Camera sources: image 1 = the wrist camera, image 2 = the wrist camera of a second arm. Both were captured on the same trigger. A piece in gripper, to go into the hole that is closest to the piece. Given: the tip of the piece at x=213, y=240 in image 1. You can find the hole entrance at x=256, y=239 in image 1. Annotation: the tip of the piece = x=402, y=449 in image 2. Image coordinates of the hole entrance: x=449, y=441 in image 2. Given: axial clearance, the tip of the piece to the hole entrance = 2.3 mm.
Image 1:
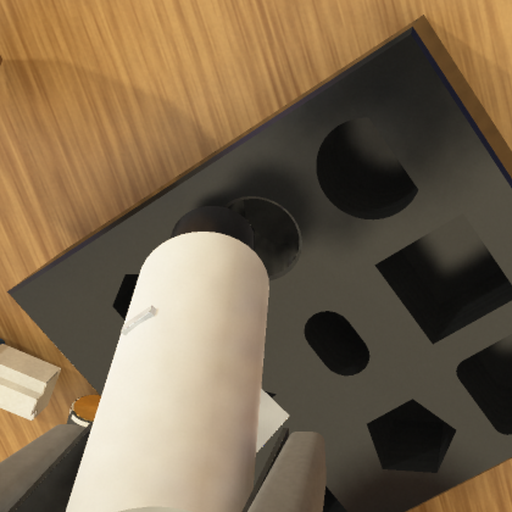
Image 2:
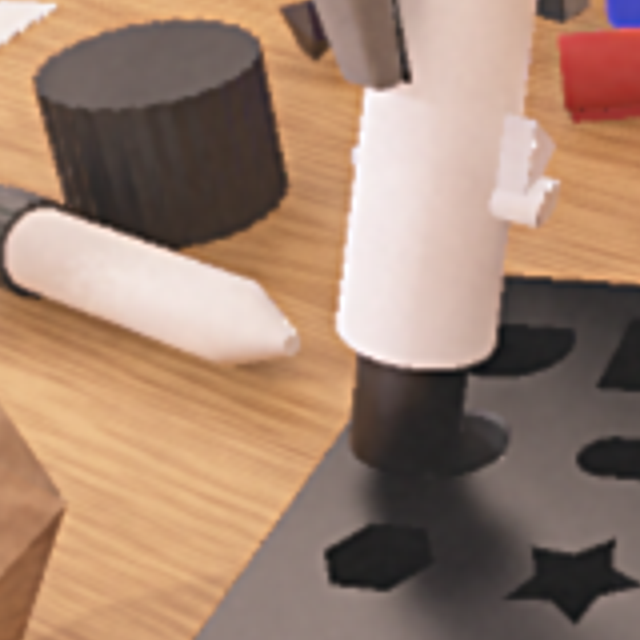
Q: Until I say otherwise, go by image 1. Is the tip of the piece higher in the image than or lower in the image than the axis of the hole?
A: higher
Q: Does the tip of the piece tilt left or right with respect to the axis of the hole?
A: left
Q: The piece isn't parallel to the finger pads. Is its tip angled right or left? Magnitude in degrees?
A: left, 14°
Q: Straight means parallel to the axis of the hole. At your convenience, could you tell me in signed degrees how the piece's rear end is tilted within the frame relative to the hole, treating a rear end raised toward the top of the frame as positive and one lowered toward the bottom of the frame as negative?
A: -5°
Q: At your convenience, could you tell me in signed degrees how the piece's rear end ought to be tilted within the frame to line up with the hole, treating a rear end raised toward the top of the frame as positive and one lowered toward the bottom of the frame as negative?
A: +5°
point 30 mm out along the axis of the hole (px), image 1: x=201, y=308
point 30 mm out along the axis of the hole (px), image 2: x=421, y=263
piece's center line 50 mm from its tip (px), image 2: x=442, y=122
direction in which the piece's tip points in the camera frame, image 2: [-0.17, 0.88, 0.44]
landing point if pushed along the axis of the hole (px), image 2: x=404, y=462
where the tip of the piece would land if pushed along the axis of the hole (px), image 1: x=217, y=236
